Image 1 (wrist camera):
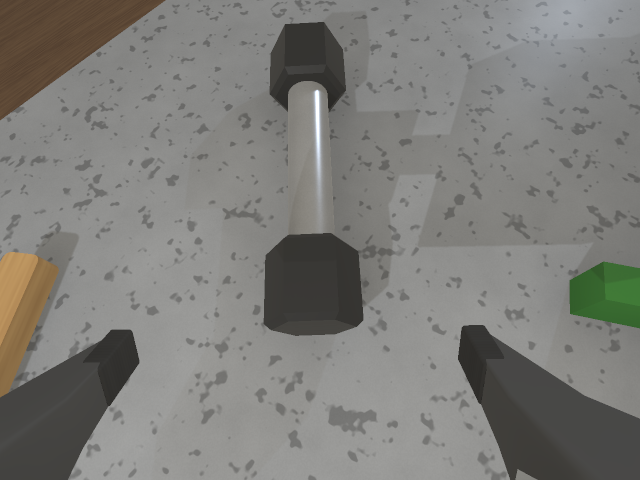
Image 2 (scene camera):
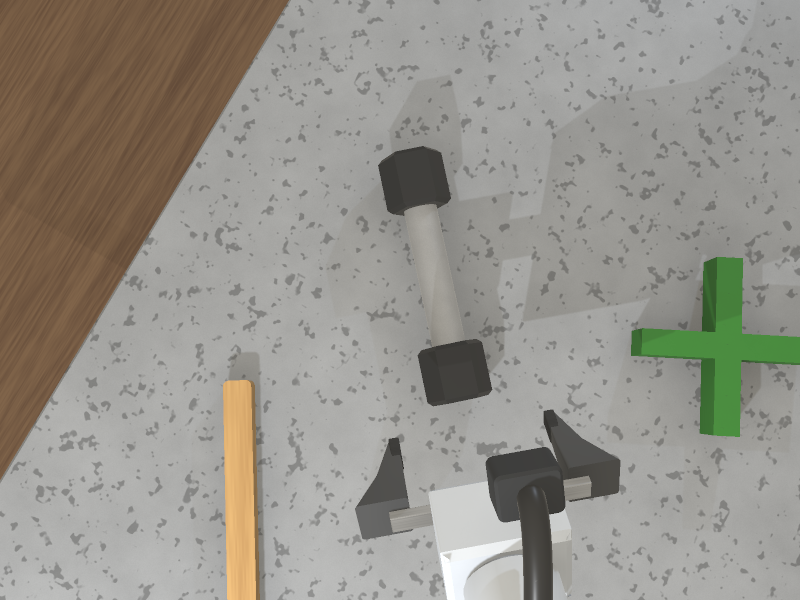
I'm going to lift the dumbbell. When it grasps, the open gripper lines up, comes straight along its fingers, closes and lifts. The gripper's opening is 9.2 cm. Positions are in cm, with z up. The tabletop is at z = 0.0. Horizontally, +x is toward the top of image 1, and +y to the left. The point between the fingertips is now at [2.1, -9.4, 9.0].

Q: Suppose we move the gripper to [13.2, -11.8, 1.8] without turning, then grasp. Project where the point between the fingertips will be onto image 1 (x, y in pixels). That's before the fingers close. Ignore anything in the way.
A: [354, 162]

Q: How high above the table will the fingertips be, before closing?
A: 1.8 cm

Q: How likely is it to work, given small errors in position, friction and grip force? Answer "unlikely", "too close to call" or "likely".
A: too close to call
